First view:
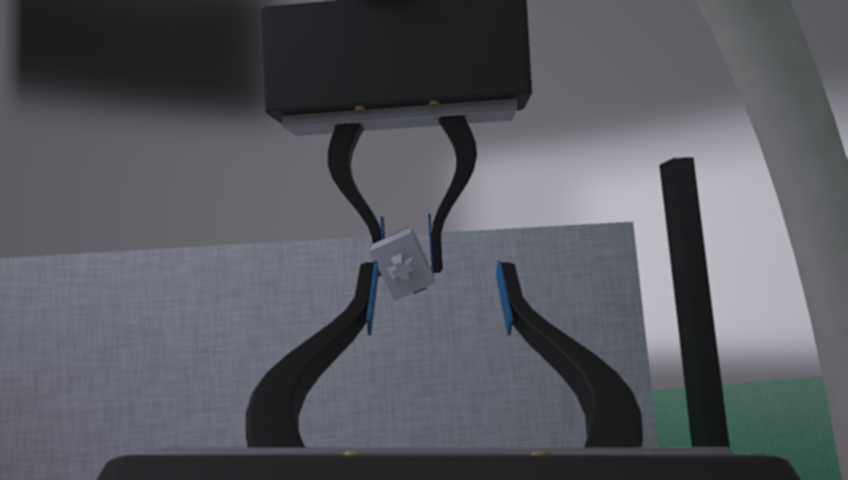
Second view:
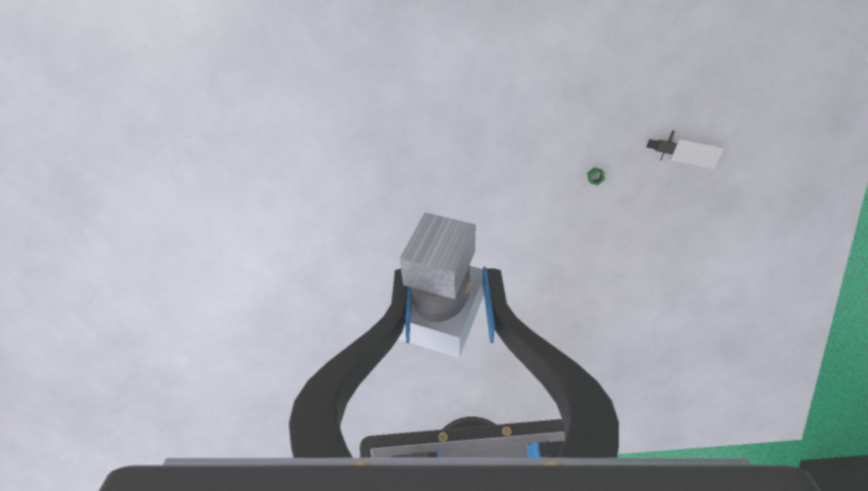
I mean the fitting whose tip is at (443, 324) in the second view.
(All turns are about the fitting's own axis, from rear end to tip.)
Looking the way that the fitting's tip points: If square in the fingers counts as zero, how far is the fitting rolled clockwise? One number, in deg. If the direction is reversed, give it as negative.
21
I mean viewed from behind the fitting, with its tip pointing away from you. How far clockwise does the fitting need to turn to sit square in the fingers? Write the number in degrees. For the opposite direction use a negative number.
-21
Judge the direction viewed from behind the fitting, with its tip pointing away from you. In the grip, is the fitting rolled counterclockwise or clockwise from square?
clockwise
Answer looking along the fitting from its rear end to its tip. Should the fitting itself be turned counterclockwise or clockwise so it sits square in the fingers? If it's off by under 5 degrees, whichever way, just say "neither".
counterclockwise
